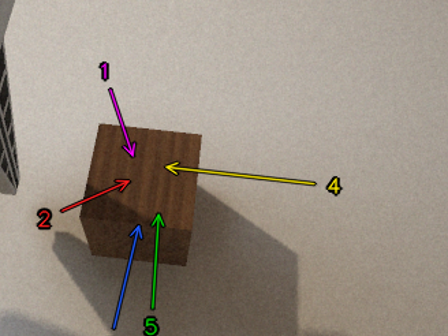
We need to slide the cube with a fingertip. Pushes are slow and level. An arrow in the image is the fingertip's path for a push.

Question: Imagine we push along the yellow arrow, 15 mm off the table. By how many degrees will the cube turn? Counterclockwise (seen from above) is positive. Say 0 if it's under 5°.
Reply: 22
